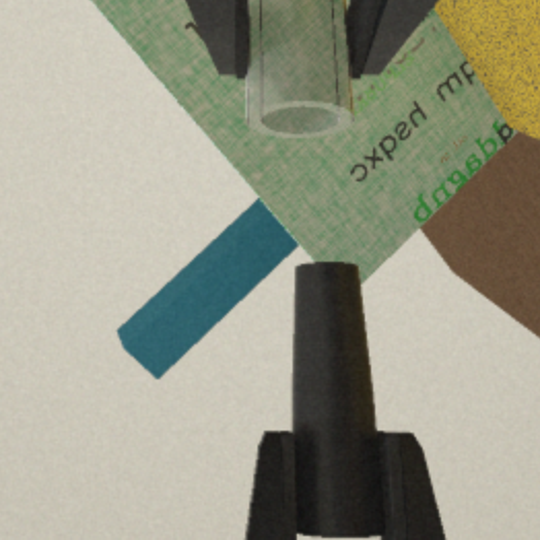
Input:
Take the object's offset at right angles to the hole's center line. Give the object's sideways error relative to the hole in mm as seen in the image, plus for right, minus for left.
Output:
+3.0 mm

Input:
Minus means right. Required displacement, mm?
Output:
3.0 mm

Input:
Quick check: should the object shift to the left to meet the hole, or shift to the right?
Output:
It should shift to the left.

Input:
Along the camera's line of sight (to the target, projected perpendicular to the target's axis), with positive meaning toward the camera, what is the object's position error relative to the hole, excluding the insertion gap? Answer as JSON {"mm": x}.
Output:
{"mm": -5.2}

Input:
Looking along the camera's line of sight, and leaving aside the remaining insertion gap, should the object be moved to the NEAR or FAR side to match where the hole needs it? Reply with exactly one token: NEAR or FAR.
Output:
NEAR

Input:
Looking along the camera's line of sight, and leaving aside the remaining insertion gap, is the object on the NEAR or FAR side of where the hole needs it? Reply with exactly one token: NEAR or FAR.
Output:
FAR
